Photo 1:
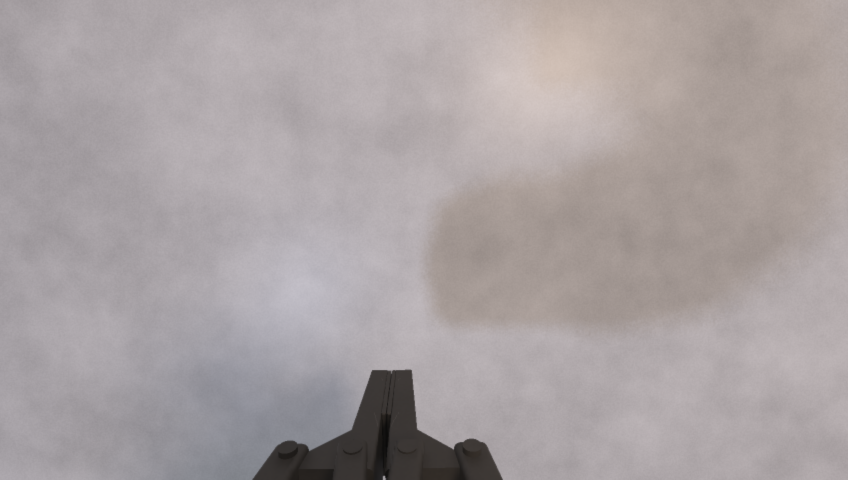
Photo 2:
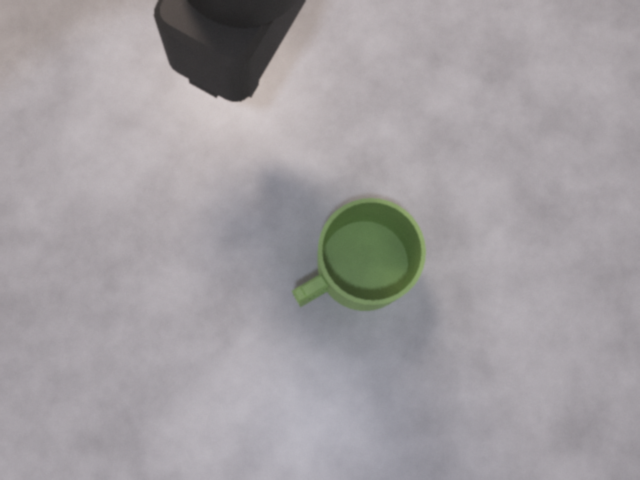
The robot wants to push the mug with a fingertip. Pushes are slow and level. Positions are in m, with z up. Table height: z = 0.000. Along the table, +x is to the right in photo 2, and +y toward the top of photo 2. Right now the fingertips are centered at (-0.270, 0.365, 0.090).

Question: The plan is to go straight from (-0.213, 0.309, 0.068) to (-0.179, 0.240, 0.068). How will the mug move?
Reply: It slides along with almost no turn.
